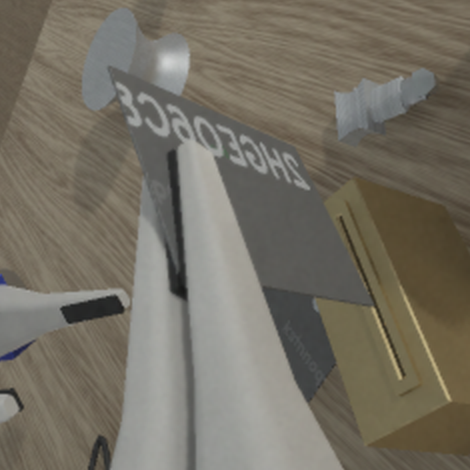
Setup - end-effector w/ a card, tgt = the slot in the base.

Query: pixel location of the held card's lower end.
x=331, y=221
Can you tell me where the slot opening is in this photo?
x=367, y=289
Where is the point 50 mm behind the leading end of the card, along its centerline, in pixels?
x=234, y=189
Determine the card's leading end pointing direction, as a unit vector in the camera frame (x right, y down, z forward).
[0.68, 0.28, 0.67]
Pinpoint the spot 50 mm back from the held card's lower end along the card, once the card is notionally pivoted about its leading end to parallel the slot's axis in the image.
x=194, y=183
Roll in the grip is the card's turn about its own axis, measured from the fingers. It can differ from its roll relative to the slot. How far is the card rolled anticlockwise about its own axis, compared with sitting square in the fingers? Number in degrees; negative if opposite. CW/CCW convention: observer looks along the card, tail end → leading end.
0
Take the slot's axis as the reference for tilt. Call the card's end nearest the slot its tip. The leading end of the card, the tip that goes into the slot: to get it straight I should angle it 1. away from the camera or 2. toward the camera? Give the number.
2
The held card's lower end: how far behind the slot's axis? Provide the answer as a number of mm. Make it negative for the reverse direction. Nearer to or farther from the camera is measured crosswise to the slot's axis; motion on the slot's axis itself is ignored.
-0.8
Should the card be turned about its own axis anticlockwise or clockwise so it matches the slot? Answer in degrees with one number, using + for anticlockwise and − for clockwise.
0
